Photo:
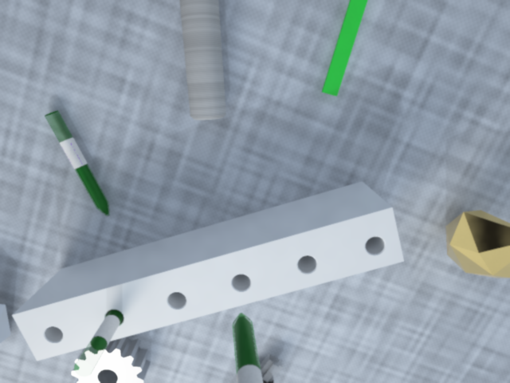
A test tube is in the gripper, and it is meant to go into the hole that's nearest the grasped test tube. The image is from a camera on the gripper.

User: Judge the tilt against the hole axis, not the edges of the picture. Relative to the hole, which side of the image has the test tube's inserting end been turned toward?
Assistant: Left

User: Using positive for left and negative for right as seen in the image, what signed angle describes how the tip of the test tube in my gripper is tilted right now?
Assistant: 6°

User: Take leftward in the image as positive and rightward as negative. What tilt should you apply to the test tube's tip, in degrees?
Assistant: -6°

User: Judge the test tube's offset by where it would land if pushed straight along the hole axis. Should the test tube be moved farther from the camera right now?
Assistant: Yes

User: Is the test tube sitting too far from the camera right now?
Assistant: No

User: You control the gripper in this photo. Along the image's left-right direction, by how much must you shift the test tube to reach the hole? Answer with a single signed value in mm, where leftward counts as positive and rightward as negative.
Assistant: +0.9 mm

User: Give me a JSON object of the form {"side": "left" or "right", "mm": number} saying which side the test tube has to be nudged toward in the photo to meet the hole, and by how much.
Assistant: {"side": "left", "mm": 0.9}

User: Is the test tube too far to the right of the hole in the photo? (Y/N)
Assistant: Y
